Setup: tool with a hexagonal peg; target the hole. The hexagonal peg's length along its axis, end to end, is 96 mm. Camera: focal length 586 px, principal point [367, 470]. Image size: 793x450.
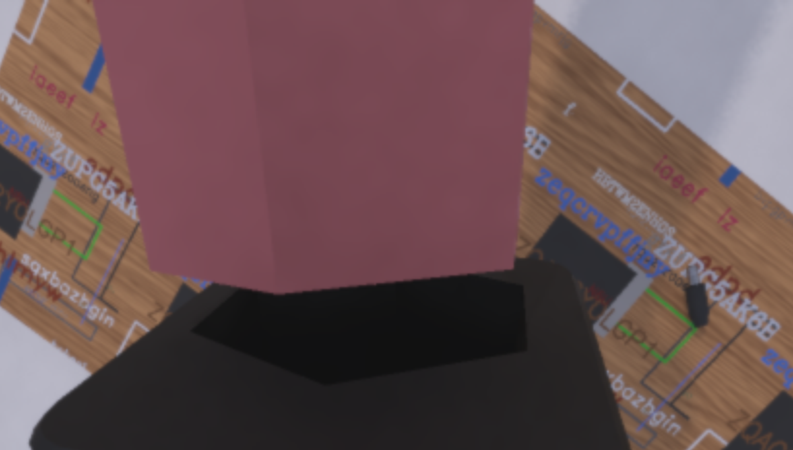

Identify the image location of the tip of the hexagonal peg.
[347, 252]

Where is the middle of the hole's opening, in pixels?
[369, 306]

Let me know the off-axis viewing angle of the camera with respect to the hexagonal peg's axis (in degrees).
82°

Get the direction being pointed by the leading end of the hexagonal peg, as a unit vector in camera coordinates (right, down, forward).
[0.05, 0.88, 0.48]

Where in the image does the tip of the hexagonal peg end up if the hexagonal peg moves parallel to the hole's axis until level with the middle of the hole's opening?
[349, 312]

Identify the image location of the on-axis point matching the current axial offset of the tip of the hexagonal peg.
[367, 247]

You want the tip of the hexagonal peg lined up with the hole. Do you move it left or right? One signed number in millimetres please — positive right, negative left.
+2.2

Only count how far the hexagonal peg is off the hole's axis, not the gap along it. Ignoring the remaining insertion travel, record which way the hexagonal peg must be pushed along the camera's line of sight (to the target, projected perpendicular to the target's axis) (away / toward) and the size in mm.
Away, 1.7 mm

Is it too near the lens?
Yes

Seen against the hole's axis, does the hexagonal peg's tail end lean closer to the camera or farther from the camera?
farther

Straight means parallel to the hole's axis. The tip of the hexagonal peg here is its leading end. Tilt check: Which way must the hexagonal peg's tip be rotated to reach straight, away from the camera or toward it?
The tip must be rotated 6° away from the camera.

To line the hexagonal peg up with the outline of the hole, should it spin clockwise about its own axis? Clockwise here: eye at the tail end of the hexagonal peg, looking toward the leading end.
no
